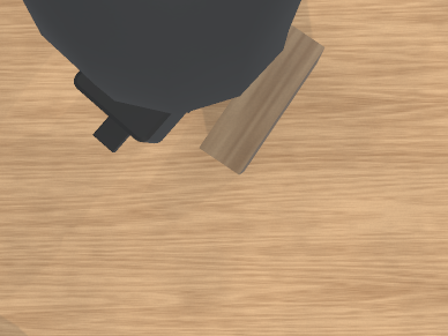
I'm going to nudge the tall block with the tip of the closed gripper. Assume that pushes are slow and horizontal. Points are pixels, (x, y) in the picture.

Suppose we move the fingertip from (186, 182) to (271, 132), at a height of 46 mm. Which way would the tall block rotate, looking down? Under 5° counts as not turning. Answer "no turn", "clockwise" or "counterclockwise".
counterclockwise
